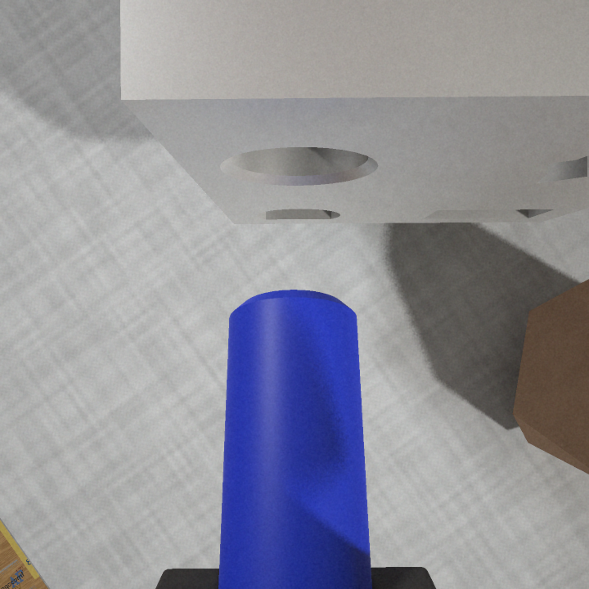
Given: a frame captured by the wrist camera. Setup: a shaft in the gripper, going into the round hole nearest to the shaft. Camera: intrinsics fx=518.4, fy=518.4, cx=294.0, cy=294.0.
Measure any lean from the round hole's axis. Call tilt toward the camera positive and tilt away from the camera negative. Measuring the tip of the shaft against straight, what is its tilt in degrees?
-22°
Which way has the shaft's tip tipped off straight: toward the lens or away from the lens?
Away from the lens, by 22°.
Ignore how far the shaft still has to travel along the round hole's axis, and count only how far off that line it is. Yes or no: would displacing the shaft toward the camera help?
Yes
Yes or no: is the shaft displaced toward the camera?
No
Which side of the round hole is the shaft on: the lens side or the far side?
the far side
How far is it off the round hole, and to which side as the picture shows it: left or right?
1 mm to the left
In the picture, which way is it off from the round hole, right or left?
left
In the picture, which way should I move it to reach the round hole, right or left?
right
